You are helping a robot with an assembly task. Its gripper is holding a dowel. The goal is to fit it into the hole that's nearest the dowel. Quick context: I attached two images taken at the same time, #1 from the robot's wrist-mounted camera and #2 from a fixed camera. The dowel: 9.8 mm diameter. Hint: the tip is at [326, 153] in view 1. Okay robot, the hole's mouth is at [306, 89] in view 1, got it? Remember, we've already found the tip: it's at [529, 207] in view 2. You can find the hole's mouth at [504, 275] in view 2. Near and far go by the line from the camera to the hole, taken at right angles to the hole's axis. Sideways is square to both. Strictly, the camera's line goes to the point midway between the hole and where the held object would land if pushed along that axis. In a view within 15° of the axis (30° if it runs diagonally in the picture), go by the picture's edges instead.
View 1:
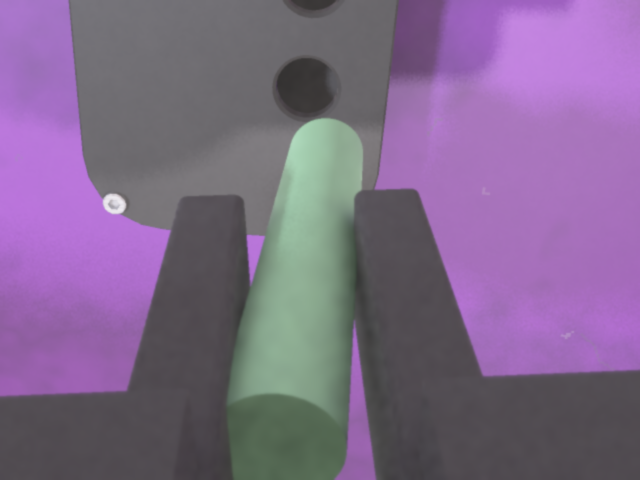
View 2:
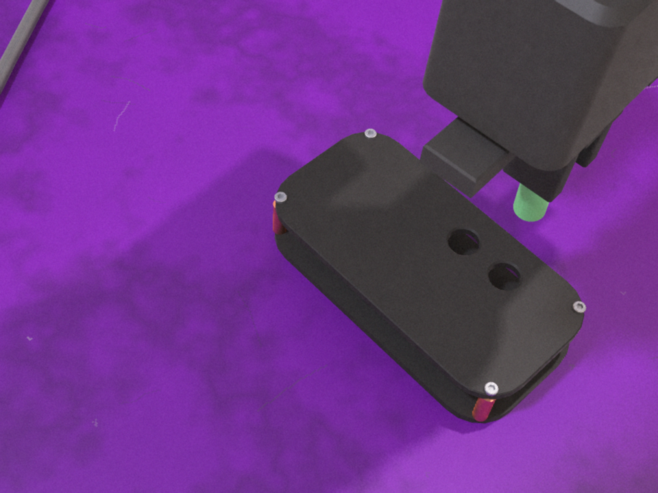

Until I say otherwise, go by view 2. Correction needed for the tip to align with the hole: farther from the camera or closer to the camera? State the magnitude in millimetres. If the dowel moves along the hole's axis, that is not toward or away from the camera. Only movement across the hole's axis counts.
Closer, 3.8 mm
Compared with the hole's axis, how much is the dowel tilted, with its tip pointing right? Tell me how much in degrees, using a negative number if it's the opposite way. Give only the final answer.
2
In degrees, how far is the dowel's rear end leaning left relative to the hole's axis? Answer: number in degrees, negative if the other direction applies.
2
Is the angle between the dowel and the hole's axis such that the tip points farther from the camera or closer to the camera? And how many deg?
Farther, 3°
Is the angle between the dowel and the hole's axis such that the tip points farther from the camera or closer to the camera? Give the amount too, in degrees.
Farther, 3°
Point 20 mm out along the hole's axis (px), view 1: [303, 131]
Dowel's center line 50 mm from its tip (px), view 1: [284, 404]
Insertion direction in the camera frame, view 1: [0.01, -0.49, 0.87]
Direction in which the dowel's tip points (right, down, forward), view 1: [0.07, -0.48, 0.88]
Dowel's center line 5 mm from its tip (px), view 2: [532, 198]
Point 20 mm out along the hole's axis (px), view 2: [518, 241]
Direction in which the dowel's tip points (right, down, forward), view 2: [-0.01, 0.52, 0.85]
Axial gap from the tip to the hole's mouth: 32.5 mm
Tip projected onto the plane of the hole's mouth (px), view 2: [507, 266]
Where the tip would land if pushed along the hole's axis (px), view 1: [327, 79]
